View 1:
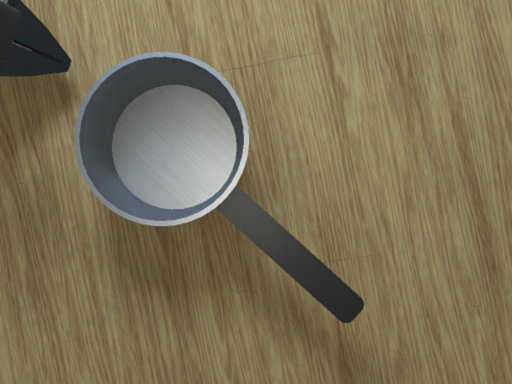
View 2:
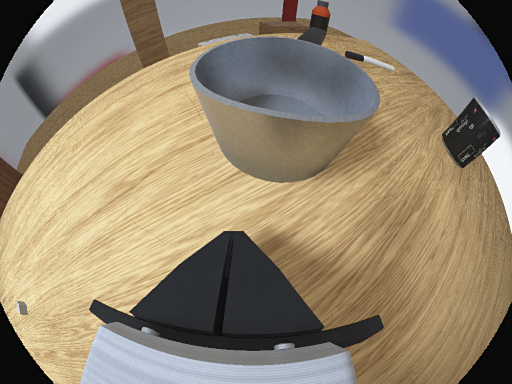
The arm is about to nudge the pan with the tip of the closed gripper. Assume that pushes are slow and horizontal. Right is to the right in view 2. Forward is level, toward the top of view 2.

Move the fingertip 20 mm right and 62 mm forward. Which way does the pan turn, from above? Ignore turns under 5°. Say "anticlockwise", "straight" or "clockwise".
straight

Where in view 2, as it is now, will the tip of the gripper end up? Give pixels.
(269, 143)

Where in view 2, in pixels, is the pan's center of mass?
(285, 99)

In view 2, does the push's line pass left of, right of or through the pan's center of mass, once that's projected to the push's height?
Through it
